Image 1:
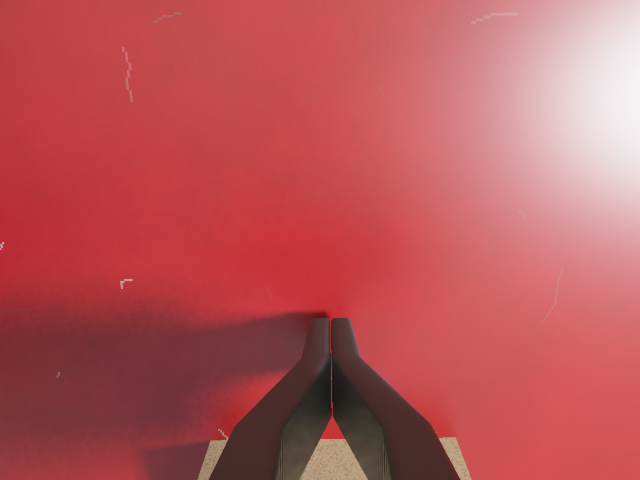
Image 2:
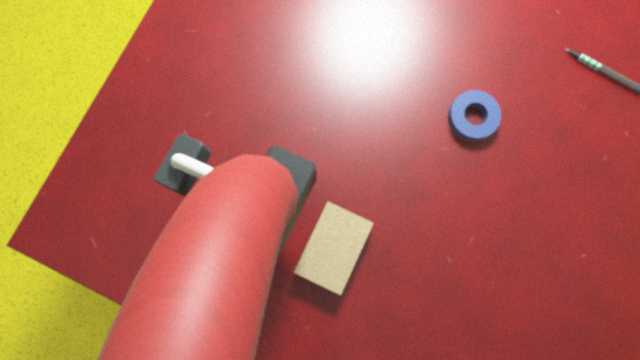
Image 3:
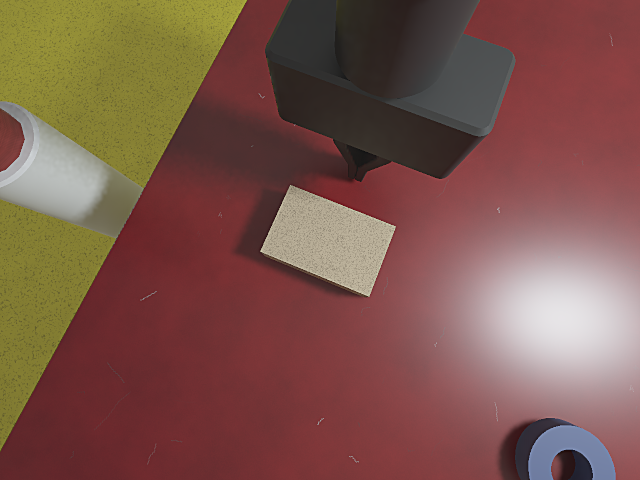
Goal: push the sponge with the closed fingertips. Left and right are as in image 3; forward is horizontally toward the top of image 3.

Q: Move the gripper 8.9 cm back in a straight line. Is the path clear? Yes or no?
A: No
